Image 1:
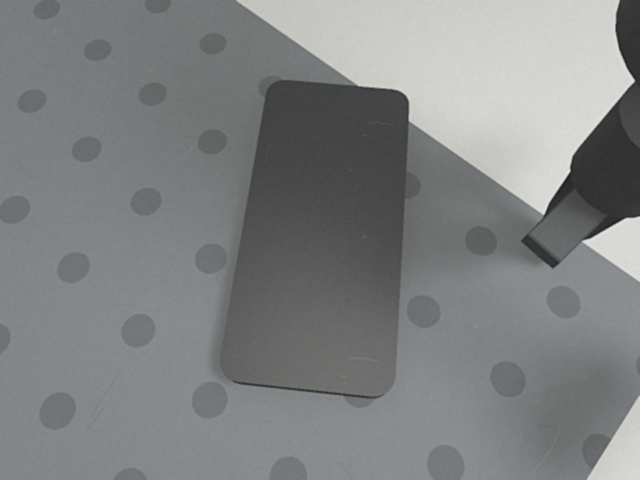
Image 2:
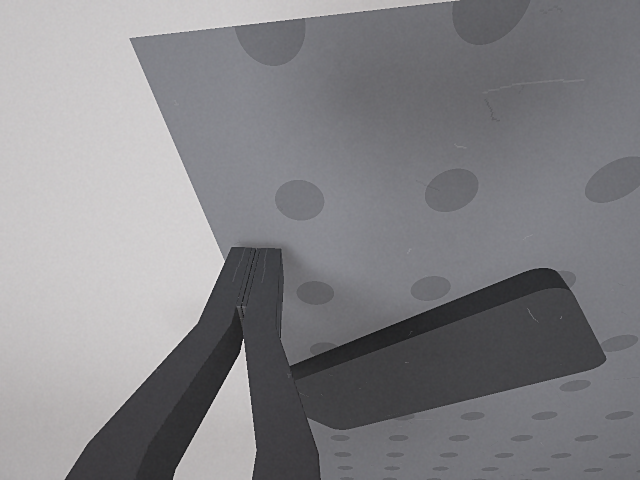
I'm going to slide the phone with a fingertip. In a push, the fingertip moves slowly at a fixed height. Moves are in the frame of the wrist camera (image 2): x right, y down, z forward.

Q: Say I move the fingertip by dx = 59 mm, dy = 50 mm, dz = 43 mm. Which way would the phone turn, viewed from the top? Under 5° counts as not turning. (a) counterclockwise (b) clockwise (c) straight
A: c

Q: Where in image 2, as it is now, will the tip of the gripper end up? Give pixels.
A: (401, 361)

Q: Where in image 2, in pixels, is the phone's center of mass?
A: (412, 372)

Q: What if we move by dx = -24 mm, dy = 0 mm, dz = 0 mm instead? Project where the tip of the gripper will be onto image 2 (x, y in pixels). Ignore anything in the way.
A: (186, 263)
